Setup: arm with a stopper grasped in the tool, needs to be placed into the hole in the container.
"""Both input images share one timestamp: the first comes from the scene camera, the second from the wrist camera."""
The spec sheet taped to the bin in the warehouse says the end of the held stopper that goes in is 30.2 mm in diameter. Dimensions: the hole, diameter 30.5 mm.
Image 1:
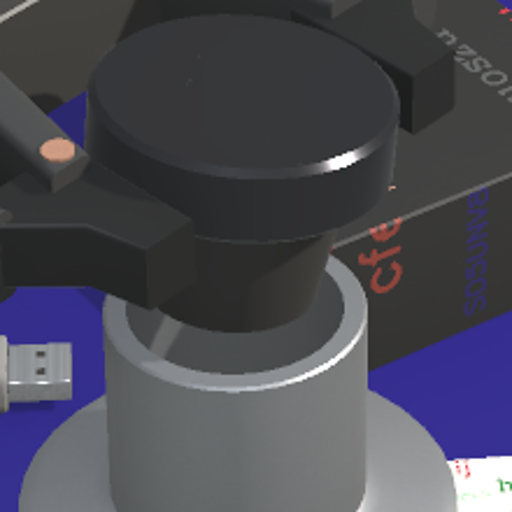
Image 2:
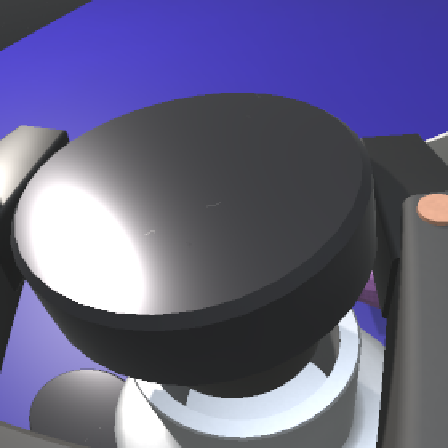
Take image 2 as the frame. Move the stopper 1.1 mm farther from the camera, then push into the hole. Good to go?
Not yet. Swing the stopper's top 5° right and 3° closer to the camera, pivoting on its bottom. Then make that move, and guide it straight in.

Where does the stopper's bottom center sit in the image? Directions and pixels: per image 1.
(229, 281)

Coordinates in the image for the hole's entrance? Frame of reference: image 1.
(235, 306)

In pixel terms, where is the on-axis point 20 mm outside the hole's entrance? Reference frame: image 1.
(233, 189)

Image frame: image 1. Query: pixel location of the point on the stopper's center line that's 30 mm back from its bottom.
(244, 97)

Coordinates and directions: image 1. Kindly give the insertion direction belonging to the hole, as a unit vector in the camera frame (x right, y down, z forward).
[-0.01, 0.83, 0.55]

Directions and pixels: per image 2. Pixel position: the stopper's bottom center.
(238, 330)

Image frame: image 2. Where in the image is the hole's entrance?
(241, 336)

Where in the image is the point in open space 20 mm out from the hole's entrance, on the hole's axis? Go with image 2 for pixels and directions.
(222, 259)

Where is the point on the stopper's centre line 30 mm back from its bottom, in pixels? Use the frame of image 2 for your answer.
(183, 182)

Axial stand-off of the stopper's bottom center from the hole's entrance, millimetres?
3.8 mm

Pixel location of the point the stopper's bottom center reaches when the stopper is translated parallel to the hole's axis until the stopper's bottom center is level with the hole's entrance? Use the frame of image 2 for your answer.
(241, 342)

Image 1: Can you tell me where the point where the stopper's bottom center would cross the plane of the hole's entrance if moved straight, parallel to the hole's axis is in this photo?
(229, 303)

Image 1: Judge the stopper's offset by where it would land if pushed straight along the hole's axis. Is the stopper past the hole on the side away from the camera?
Yes

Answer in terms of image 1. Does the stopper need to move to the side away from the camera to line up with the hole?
No
